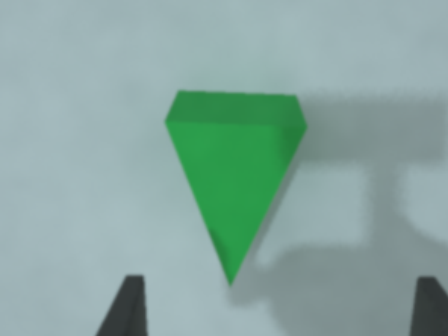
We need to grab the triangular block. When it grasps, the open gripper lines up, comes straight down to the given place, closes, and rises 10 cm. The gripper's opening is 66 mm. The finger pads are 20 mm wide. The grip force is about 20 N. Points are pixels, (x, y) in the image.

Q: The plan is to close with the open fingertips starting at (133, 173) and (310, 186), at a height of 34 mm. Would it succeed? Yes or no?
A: Yes
